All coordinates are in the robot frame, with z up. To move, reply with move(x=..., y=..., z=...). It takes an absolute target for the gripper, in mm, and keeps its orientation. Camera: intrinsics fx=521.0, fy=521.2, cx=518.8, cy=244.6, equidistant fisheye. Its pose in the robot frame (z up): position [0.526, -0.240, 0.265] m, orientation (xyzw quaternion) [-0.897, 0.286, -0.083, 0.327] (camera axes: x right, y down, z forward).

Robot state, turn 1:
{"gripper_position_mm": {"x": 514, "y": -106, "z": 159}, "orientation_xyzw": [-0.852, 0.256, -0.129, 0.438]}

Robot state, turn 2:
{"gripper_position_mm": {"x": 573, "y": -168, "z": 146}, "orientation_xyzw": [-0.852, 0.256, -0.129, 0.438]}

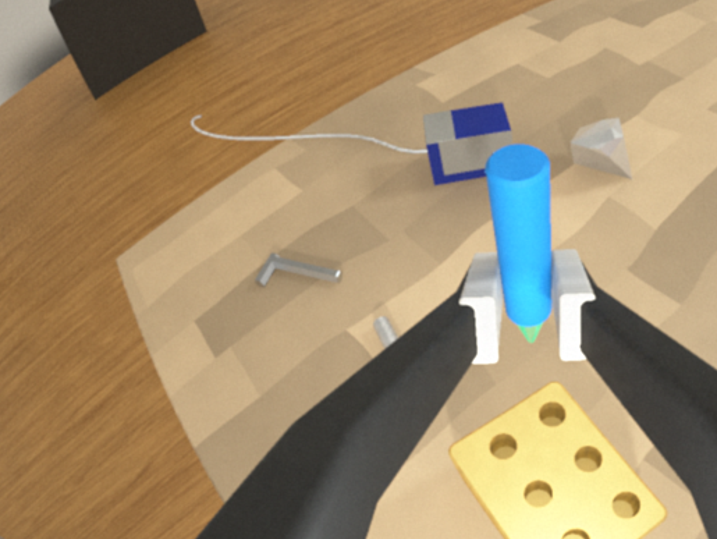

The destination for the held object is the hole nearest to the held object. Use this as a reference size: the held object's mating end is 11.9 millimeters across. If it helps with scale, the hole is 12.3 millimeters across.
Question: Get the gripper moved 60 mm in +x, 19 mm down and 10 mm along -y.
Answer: move(x=633, y=-178, z=127)
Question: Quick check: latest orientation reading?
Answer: [-0.852, 0.256, -0.129, 0.438]
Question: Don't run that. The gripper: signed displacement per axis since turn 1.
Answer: {"x": 59, "y": -62, "z": -13}
